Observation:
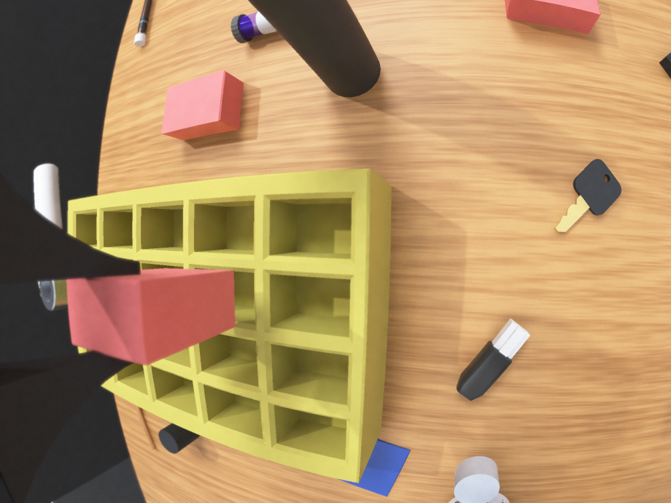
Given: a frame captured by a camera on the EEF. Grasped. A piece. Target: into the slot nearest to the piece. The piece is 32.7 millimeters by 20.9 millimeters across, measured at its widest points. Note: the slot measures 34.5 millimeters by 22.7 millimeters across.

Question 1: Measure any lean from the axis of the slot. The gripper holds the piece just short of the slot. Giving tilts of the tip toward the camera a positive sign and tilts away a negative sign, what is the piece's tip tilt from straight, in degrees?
-9°
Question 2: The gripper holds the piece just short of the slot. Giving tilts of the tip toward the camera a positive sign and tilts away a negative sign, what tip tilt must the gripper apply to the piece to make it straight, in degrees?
+9°
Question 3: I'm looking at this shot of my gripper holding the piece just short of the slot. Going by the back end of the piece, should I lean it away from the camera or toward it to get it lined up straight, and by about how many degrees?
Away from the camera, 9°
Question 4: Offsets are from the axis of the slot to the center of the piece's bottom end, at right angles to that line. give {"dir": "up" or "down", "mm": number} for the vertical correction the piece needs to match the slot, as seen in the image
{"dir": "down", "mm": 2.1}
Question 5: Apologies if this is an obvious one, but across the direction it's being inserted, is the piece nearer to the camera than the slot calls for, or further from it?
nearer
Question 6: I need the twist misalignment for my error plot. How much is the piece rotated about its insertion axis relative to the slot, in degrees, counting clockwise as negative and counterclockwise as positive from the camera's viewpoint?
2°
